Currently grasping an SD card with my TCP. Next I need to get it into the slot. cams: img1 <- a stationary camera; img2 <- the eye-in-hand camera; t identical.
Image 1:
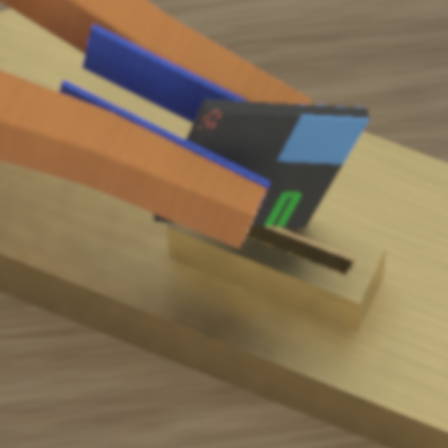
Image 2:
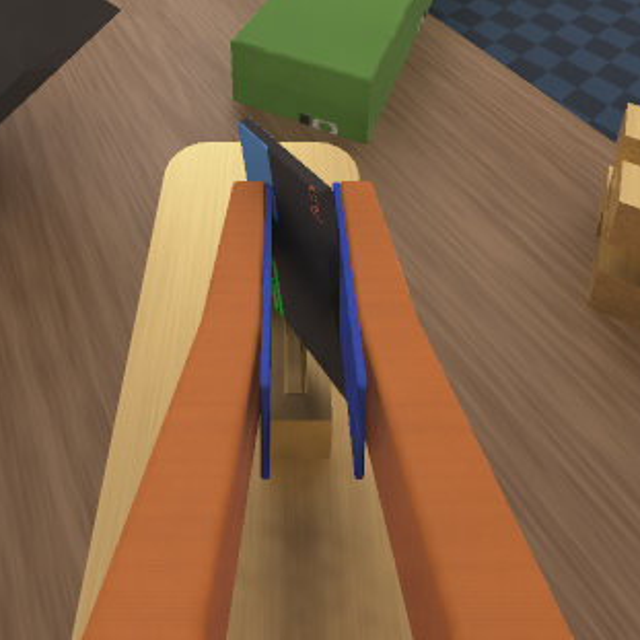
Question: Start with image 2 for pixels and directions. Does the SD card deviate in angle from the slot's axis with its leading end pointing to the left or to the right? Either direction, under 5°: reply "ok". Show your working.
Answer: Leading end at (307, 339)
30 mm back along its center line: (281, 162)
If it were straight, that would be at (311, 198)
The difference has a component of 31.3 px to the left
At about 7.19 px/mm, that's 31.3 / 7.19 = 4.4 mm
Its back end leans asin(4.4 / 30) = 8° that way, so its leading end points to the right
Answer: right
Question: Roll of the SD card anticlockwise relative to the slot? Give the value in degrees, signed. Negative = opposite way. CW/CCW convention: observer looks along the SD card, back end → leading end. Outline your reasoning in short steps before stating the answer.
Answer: Across its leading end, its midline runs from (301, 342) to (312, 335)
Matched to the slot, that would run from (300, 339) to (313, 338)
So it's rolled about 30° anticlockwise
Answer: 30
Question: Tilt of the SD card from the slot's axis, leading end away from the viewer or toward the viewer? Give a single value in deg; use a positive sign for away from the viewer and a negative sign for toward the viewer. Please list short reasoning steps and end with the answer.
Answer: If it were straight, the SD card would be seen about 32° from end-on
It's seen about 46° from end-on
Its back end leans 46 - 32 = 14° away from the viewer, so its leading end points toward the viewer
Answer: -14
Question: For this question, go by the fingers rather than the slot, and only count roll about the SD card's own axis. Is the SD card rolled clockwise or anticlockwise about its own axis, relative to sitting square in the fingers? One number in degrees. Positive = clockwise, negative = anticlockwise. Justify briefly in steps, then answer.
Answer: Across its leading end, its midline runs from (301, 342) to (312, 335)
Square in the fingers, that would run from (300, 339) to (313, 338)
So it's rolled about 29° anticlockwise
Answer: -29
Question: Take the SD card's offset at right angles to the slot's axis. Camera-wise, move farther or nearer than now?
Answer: Farther
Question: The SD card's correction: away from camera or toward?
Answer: Away from the camera.
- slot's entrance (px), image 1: (276, 237)
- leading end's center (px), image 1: (229, 219)
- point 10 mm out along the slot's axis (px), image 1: (276, 205)
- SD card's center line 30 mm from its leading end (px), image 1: (284, 116)
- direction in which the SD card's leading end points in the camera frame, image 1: [-0.27, 0.38, 0.88]
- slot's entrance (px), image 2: (294, 310)
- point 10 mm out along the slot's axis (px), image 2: (294, 269)
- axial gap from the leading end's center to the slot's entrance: 3.7 mm
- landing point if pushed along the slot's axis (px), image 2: (306, 353)
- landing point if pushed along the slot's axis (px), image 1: (230, 231)
